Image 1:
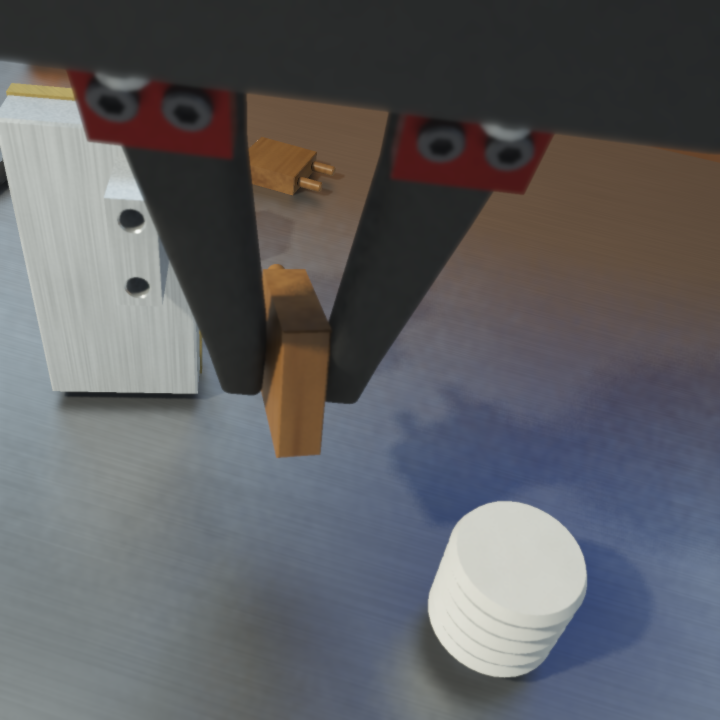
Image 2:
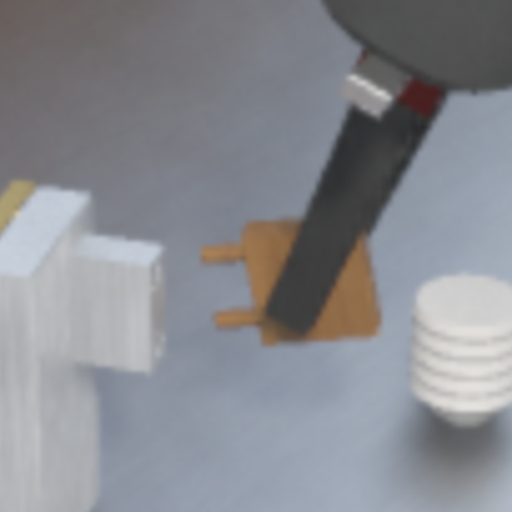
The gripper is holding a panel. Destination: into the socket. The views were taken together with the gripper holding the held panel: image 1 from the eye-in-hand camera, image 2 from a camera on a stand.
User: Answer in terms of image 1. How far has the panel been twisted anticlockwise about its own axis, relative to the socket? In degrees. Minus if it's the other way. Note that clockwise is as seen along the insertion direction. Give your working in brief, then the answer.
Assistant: Across its leading end, its midline runs from [265, 306] to [283, 306]
Matched to the socket, that would run from [265, 306] to [283, 306]
So it's rolled about 0°
=> 0
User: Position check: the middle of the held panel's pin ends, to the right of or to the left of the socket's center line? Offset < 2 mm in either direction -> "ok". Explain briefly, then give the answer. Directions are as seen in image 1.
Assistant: Leading end at [274, 306], socket at [134, 255]
Gap along the axis ≈ 3.2 mm
Pushed straight in, it lands at [274, 298]
Its miss has a component of 142.0 px to the right
Scale that way ≈ 4.23 px/mm
Offset = 142.0 / 4.23 = 33.6 mm
=> right
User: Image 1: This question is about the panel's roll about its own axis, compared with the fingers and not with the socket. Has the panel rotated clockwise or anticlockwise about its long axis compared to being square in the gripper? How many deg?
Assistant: 2° anticlockwise
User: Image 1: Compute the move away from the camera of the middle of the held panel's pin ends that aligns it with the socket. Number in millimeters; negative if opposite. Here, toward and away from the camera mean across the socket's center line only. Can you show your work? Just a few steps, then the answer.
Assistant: Image 1: leading end at [274, 306], socket at [134, 255]
Image 2: leading end at [209, 288], socket at [157, 309]
Let g be the gap along the axis, d the offset away from image 1's camera, and s the offset to the right in image 1
s ≈ 33.6 mm
In image 1 it looks 4.0 mm out along the axis: 0.57 g + 0.81 d - 0.14 s = 4.0
In image 2 it looks 11.8 mm out along the axis: 0.97 g + 0.11 d + 0.23 s = 11.8
Solving: g = 3.2 mm, d = 8.5 mm
=> -8.5
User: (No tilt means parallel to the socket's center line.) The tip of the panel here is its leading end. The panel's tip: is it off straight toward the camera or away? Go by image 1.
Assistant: Away, by 12°.
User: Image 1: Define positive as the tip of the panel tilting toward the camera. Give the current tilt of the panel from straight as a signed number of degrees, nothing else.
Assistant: -12
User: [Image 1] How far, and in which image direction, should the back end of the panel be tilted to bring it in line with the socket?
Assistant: 5° to the left
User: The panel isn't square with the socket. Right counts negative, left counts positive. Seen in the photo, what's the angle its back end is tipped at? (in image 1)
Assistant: -5°
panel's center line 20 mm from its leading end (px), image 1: [286, 345]
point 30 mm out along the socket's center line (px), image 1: [117, 338]
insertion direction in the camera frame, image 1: [-0.11, -0.68, 0.73]
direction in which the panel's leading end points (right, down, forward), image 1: [-0.24, -0.52, 0.82]
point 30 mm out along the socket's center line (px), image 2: [280, 328]
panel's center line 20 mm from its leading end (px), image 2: [286, 282]
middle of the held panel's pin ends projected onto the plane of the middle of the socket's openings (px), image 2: [196, 286]
